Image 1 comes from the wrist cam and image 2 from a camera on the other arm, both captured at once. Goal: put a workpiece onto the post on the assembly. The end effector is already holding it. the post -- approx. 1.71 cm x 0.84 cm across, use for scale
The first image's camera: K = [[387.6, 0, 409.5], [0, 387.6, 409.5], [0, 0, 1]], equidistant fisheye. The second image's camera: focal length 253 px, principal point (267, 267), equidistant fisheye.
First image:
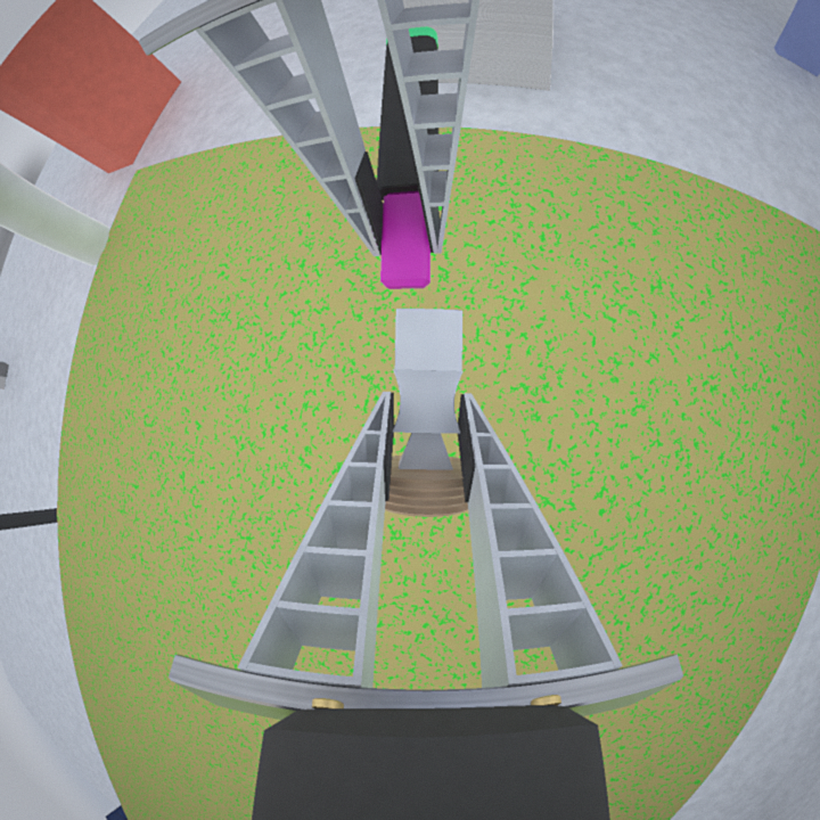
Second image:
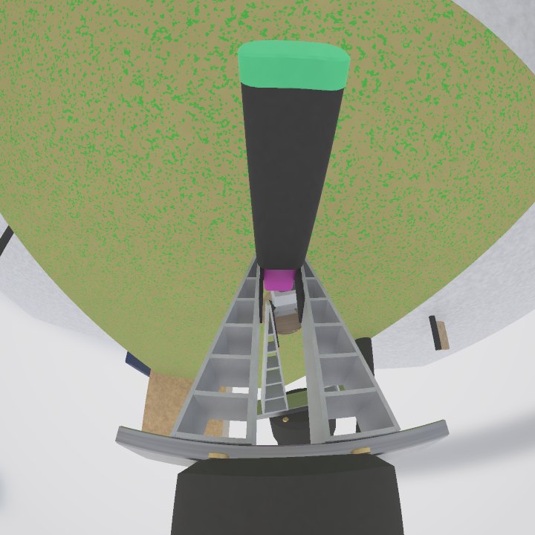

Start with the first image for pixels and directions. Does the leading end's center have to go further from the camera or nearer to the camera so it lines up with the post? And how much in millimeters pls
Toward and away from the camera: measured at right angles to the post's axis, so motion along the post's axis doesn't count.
nearer, 3 mm
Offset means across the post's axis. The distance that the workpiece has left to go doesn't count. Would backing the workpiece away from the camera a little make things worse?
Yes
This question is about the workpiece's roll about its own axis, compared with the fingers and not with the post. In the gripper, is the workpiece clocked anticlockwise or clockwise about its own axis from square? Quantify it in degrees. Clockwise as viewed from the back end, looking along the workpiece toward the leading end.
0°
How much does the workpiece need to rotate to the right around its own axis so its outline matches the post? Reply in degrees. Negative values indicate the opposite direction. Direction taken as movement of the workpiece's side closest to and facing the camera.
-11
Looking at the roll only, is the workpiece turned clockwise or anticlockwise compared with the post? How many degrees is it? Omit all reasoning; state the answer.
clockwise, 11°
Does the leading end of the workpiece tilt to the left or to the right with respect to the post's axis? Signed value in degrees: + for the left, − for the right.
0
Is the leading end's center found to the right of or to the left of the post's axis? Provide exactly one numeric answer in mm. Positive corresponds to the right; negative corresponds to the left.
8
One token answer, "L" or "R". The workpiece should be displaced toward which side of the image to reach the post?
L
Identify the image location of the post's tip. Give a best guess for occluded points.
(405, 287)
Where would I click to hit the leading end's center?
(428, 312)
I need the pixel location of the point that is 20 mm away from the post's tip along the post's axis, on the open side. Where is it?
(403, 343)
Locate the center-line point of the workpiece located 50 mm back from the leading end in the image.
(425, 453)
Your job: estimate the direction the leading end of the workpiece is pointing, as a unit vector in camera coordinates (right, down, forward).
[0.02, -1.00, -0.08]
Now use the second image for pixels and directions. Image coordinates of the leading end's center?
(289, 284)
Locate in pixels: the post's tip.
(278, 285)
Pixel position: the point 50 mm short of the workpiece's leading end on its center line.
(285, 307)
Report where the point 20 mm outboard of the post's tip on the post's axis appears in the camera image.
(277, 296)
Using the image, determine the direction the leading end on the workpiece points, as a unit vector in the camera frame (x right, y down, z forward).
[-0.01, -0.44, -0.90]
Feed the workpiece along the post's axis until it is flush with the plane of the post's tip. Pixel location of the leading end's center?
(290, 279)
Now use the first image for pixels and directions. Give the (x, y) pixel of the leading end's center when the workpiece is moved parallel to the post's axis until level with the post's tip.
(429, 289)
